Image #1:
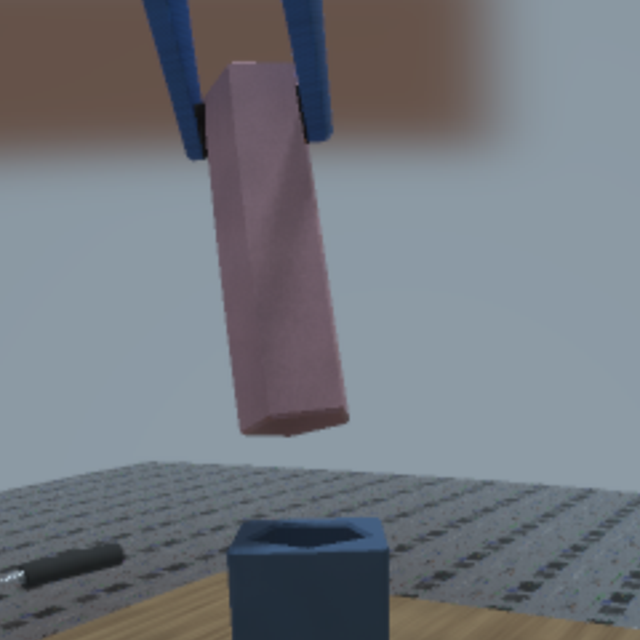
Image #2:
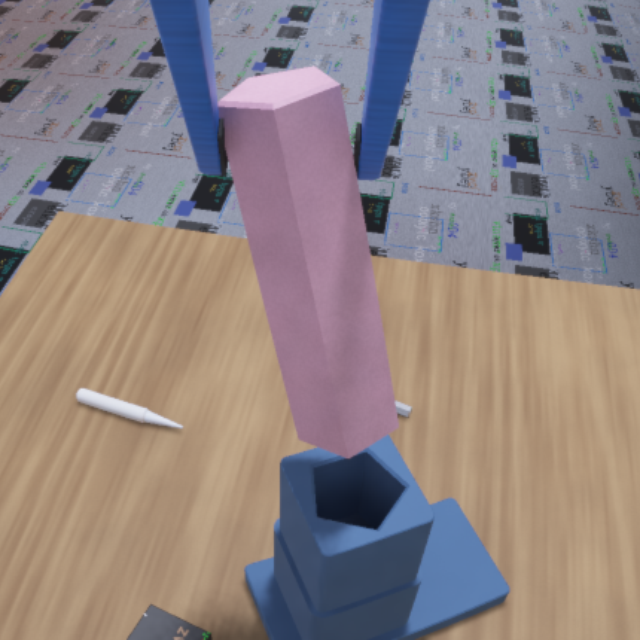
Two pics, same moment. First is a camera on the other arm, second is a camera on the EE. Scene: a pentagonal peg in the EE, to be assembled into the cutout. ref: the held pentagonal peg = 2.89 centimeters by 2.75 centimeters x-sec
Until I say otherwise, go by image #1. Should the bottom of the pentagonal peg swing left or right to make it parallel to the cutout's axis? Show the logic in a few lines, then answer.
Bottom at (299, 425)
50 mm back along its center line: (274, 244)
If it were straight, that would be at (296, 228)
The difference has a component of 23.1 px left
At about 3.92 px/mm, that's 23.1 / 3.92 = 5.9 mm
Its rear end leans asin(5.9 / 50) = 7° that way, so its bottom points right
Answer: Left

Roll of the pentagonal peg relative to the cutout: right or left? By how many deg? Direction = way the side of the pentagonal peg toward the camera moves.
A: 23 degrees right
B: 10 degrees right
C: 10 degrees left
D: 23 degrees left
D

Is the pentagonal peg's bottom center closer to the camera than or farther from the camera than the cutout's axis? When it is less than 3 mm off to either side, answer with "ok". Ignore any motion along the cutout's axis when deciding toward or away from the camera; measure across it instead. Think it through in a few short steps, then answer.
Image #1: bottom at (299, 425), cutout at (309, 533)
Image #2: bottom at (349, 425), cutout at (356, 488)
Let g be the gap along the axis, d the offset away from image #1's camera, and s the offset to the right in image #1
s ≈ -1.8 mm
In image #1 it looks 27.1 mm out along the axis: 0.98 g + 0.21 d = 27.1
In image #2 it looks 17.9 mm out along the axis: 0.56 g + 0.7 d + 0.44 s = 17.9
Solving: g = 26.5 mm, d = 5.5 mm
Answer: Farther

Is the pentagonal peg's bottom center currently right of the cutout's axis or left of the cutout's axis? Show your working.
Bottom at (299, 425), cutout at (309, 533)
Gap along the axis ≈ 26.5 mm
Pushed straight in, it lands at (302, 528)
Its miss has a component of 7.1 px left
Scale that way ≈ 3.95 px/mm
Offset = 7.1 / 3.95 = 1.8 mm
Answer: Left

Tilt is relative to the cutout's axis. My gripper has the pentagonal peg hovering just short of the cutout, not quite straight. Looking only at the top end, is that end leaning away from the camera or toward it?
Away from the camera.

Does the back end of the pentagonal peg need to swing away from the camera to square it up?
No
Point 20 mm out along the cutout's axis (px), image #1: (307, 453)
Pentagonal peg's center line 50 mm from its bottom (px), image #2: (318, 279)
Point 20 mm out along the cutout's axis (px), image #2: (361, 451)
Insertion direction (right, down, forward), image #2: [-0.02, 0.82, 0.58]
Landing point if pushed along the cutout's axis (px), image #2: (343, 476)
